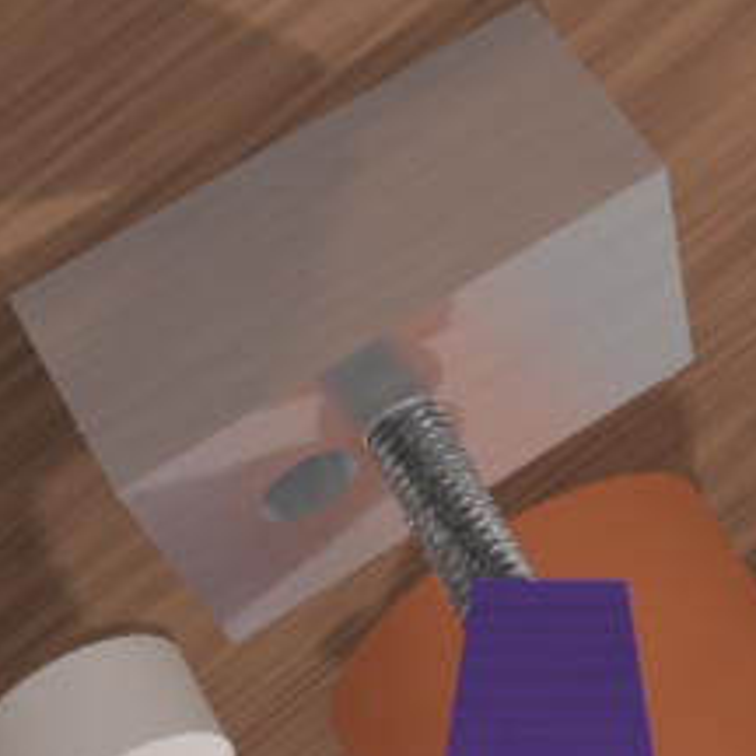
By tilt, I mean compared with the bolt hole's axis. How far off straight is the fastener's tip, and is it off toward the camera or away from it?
4°, toward the camera
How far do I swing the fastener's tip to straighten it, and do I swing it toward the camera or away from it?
4°, away from the camera
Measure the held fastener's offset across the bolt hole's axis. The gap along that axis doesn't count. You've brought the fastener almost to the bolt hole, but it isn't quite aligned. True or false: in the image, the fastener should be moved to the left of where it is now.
True
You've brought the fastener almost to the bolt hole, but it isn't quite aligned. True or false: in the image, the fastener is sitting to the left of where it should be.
False
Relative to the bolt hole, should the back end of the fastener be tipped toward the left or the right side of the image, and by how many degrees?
Toward the right side, 4 degrees
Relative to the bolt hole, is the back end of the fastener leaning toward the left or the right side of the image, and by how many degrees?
Toward the left side, 4 degrees
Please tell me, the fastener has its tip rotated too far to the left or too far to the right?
Too far to the right.
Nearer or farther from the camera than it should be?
nearer
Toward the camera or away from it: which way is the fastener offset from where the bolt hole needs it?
Toward
